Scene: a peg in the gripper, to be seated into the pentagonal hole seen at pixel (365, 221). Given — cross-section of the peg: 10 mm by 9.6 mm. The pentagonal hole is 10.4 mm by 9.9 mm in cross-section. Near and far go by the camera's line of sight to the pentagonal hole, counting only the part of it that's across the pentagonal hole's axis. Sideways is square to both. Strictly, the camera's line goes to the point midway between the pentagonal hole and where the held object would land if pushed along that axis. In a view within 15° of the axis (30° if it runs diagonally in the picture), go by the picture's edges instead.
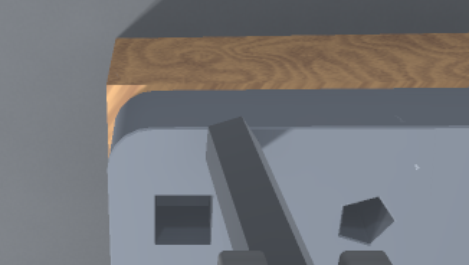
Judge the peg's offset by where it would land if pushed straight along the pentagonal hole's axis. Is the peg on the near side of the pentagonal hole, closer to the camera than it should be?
Yes
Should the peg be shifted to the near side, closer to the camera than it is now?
No
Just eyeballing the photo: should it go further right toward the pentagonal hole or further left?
It should go further right.
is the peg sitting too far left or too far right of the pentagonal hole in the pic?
too far left
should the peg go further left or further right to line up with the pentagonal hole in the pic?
further right
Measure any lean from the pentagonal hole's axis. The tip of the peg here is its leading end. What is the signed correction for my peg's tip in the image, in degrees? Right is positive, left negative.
6°
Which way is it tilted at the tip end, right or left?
left
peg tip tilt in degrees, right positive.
-6
